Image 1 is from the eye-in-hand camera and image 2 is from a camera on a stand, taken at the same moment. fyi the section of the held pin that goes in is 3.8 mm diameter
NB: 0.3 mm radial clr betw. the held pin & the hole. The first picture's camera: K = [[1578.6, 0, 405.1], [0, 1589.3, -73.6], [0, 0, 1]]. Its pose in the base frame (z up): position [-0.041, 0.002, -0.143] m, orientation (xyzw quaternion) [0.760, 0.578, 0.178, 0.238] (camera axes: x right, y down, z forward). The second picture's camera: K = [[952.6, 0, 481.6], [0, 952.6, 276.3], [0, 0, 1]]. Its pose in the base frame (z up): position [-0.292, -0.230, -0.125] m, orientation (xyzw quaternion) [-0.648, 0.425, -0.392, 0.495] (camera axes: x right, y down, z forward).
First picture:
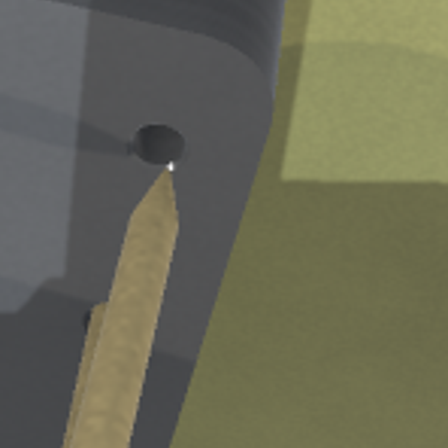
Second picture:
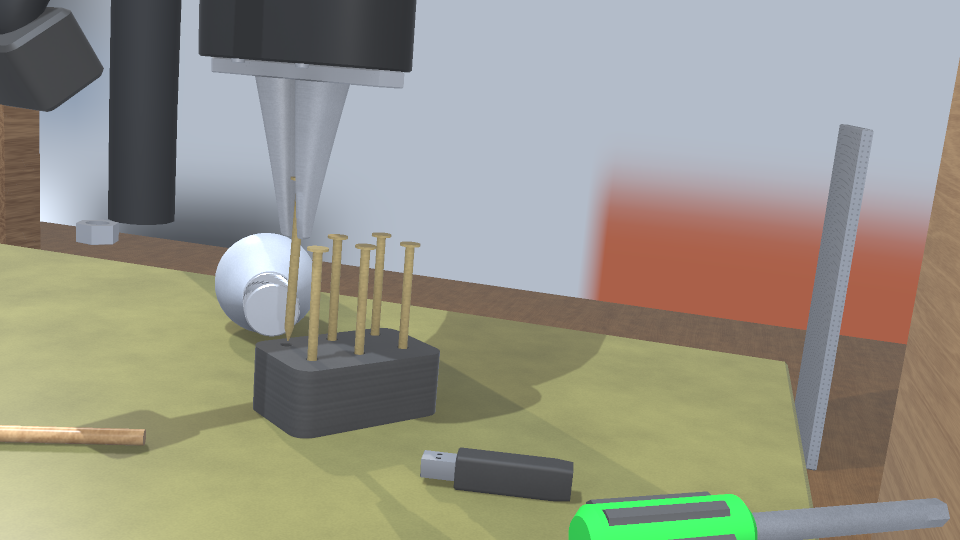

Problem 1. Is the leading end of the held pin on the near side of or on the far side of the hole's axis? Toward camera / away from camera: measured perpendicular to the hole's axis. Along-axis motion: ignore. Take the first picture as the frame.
far side
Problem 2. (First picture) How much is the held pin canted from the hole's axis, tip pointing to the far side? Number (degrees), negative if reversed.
-1
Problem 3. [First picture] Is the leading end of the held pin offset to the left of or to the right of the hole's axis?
right
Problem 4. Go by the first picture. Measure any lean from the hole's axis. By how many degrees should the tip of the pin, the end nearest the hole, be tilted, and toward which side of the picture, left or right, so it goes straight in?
2° to the left
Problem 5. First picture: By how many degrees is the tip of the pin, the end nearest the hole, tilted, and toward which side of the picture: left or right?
2° to the right
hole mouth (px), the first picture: [158, 148]
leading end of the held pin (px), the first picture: [166, 171]
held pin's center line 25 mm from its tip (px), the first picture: [102, 432]
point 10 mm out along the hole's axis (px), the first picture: [140, 239]
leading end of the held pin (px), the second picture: [287, 341]
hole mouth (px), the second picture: [286, 344]
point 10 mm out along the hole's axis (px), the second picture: [287, 320]
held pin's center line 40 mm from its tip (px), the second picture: [295, 245]
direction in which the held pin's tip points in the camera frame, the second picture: [-0.12, 0.97, 0.22]
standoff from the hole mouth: 1.0 mm
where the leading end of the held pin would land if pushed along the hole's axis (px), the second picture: [287, 343]
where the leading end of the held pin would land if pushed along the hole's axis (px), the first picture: [168, 162]
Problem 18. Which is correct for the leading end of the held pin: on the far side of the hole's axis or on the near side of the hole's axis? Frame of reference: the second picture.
far side
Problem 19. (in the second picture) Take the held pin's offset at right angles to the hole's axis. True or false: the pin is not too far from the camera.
False
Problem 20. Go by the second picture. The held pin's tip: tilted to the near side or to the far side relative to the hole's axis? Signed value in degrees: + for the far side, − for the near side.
2
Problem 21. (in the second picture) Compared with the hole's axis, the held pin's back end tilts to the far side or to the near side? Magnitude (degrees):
near side, 2 degrees
